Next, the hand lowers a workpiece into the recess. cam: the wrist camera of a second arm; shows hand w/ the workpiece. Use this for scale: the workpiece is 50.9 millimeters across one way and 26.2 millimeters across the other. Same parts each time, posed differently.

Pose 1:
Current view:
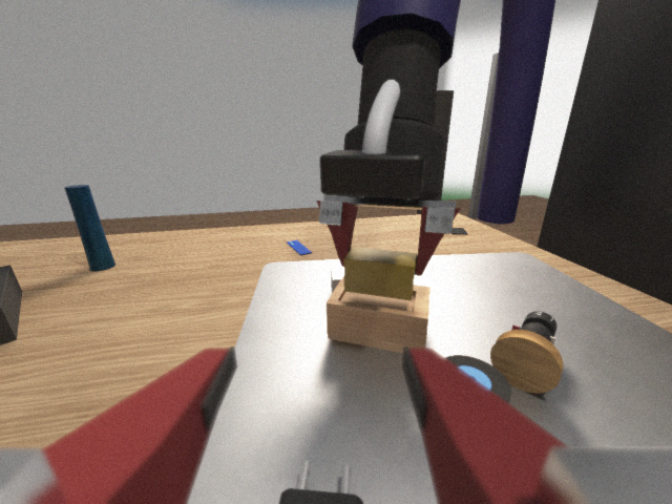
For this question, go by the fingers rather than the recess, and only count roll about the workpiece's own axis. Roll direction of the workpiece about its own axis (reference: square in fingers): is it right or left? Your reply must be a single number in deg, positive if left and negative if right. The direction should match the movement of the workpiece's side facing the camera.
0
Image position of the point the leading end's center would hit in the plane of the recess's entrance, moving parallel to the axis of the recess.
[379, 294]

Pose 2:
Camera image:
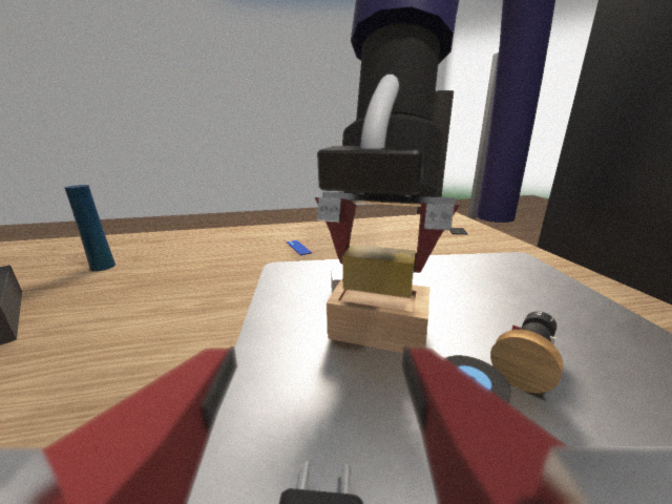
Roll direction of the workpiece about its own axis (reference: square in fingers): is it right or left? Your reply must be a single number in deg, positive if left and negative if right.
0
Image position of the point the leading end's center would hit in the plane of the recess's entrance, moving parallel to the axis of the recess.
[378, 295]
